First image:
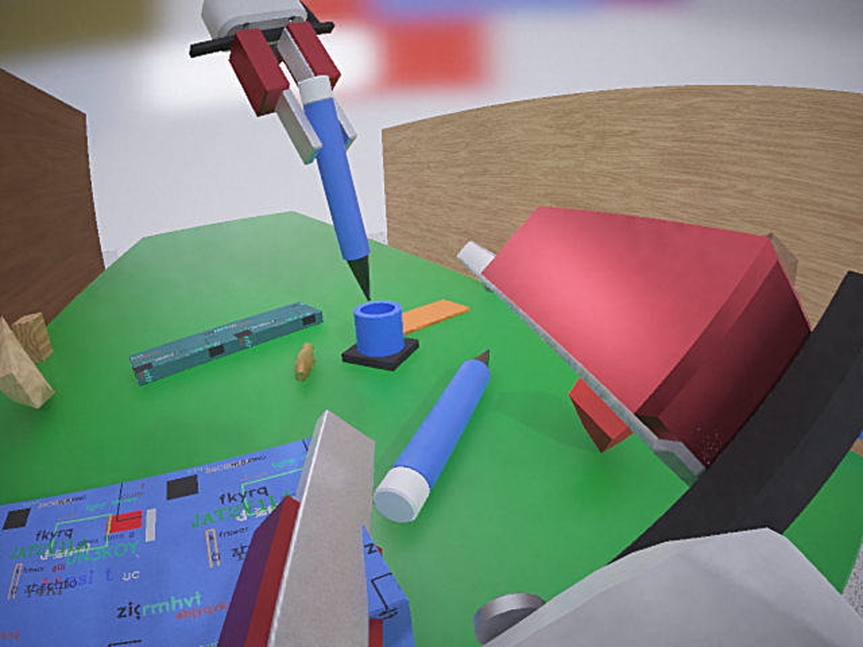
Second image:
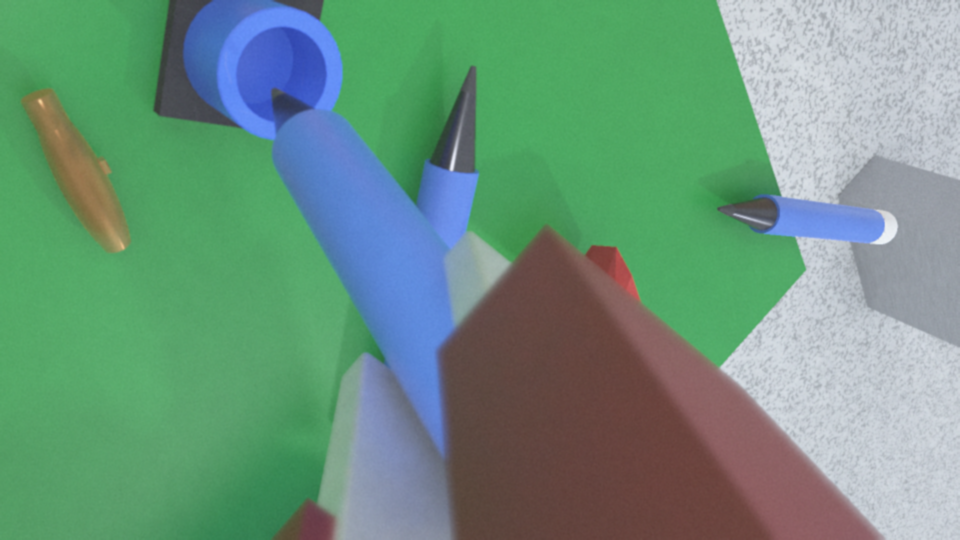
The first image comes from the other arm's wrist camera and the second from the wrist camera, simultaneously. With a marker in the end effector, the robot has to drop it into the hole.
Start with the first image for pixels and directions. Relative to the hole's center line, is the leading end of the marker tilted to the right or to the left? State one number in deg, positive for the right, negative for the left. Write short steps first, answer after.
Leading end at [369, 300]
50 mm back along its center line: [350, 231]
If it were straight, that would be at [363, 227]
The difference has a component of 13.0 px to the left
At about 1.56 px/mm, that's 13.0 / 1.56 = 8.3 mm
Its tail end leans asin(8.3 / 50) = 10° that way, so its leading end points to the right
=> 10
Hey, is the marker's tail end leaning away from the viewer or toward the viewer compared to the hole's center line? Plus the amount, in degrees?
7° toward
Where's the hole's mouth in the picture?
[377, 308]
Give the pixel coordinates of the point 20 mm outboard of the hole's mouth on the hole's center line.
[375, 280]
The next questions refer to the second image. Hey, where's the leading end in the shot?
[274, 91]
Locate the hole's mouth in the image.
[282, 75]
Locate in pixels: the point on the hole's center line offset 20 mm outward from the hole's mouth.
[315, 92]
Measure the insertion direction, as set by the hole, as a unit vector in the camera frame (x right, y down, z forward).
[-0.55, -0.38, 0.74]
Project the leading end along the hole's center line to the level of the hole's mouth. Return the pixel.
[265, 85]
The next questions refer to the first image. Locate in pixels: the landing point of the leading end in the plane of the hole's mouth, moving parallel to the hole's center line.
[369, 309]
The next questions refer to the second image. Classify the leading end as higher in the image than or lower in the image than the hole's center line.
lower
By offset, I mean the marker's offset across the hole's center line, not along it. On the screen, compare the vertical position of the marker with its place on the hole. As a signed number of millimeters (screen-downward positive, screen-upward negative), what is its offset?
+4.4 mm
